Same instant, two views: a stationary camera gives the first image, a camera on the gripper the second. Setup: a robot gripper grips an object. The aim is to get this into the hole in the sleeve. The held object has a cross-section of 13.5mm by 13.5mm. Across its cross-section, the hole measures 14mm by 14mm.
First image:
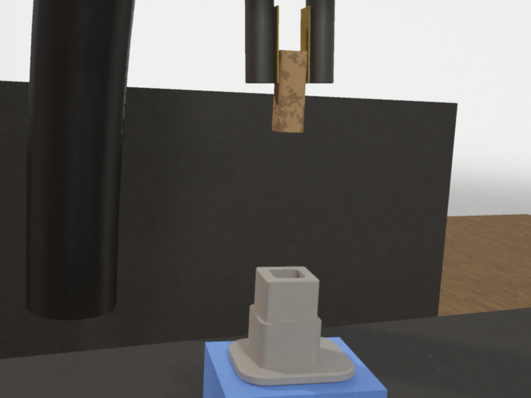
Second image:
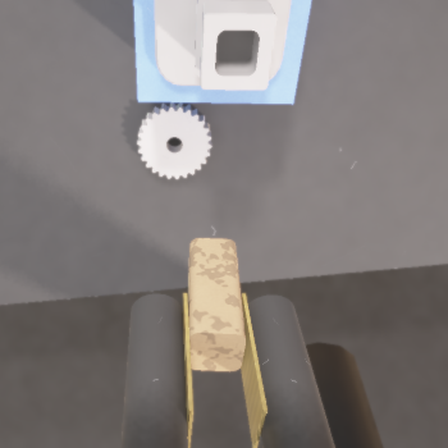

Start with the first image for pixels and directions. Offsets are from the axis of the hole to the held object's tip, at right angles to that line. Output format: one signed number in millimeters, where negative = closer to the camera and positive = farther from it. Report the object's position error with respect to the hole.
40
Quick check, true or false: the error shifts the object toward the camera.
False
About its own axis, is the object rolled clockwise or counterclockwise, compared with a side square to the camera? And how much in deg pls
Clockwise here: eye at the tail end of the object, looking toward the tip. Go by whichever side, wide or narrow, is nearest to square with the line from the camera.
counterclockwise, 14°
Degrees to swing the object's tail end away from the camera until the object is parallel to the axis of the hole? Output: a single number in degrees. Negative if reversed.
0
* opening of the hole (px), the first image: (287, 273)
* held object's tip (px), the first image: (287, 131)
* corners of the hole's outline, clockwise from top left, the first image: (267, 269), (298, 269), (306, 277), (275, 278)
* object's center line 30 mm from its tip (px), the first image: (290, 68)
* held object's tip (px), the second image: (211, 257)
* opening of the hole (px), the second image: (236, 53)
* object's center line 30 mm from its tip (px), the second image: (214, 328)
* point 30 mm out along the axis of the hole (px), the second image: (243, 84)
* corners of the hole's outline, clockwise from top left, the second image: (217, 30), (260, 30), (255, 76), (214, 75)
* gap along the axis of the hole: 60 mm
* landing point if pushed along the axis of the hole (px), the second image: (208, 164)
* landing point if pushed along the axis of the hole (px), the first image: (280, 251)
